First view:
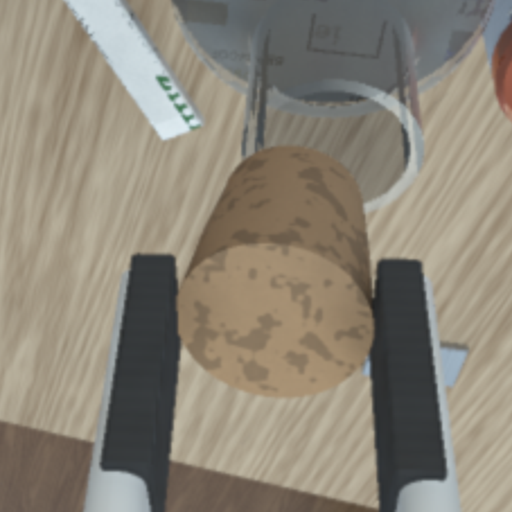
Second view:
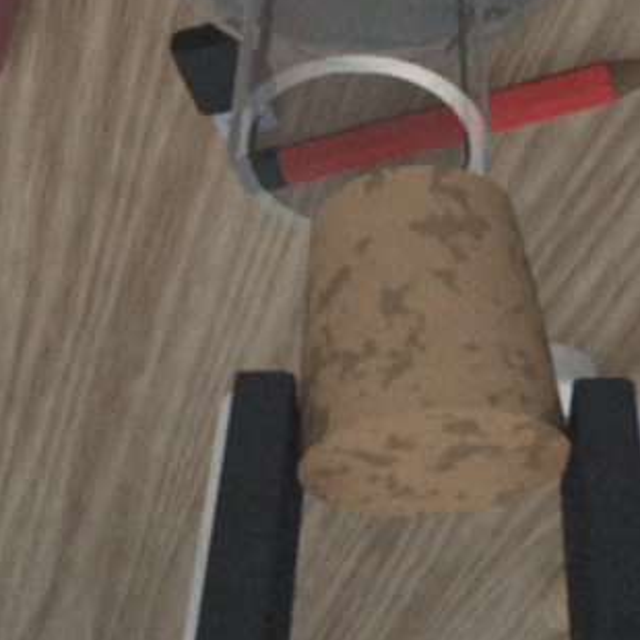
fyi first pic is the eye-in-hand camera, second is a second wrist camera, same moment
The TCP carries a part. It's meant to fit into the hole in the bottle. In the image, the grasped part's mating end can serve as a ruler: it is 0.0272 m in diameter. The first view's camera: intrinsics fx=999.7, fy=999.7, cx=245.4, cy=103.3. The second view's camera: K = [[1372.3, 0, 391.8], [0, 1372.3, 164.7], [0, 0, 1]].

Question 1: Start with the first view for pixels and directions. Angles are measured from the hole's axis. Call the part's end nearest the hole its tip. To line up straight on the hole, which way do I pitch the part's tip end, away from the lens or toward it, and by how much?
Toward the lens, 10°

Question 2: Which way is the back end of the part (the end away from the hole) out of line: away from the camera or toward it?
Toward it

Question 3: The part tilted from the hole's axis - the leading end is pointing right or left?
right

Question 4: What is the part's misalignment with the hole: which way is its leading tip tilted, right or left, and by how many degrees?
Right, 4 degrees

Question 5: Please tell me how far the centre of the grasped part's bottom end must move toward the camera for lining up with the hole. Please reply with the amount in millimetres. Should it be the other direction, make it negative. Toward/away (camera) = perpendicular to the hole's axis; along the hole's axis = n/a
1.1

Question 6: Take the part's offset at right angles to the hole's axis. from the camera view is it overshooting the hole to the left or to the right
to the left

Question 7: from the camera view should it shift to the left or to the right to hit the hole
to the right

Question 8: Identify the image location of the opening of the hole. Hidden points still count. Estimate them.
(332, 152)

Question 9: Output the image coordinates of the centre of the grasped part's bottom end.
(292, 205)

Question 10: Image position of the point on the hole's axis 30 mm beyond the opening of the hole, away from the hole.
(332, 279)

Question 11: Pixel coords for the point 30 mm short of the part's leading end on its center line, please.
(273, 323)

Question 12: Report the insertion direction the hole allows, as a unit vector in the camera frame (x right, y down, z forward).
[0.06, -0.62, 0.78]

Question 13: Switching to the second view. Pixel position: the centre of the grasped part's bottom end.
(413, 223)

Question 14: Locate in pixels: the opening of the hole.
(359, 153)

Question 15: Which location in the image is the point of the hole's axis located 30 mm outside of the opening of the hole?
(353, 349)

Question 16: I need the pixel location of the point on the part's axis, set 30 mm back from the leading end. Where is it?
(434, 465)

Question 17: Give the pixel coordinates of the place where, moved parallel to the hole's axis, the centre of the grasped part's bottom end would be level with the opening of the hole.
(412, 146)

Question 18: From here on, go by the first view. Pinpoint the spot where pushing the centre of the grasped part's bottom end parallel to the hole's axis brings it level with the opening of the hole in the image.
(294, 156)

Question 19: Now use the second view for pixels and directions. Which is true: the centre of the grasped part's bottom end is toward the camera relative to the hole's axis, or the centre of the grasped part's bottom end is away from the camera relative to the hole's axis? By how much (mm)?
toward, 1.4 mm

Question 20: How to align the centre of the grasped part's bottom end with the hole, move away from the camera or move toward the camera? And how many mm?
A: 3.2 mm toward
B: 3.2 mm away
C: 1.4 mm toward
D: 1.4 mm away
D
